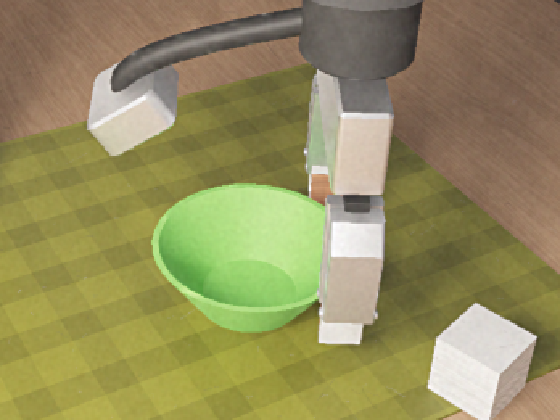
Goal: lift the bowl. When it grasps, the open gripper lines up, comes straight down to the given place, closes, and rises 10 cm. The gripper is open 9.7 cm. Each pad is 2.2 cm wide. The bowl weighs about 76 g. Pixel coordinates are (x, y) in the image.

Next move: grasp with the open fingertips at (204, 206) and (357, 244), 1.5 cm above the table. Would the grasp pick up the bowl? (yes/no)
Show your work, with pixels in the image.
Way in: clear.
The fingers overlap it by 2.3 cm from their tips.
They meet a corner or a slope.
That's too steep for friction to hold.
Answer: no
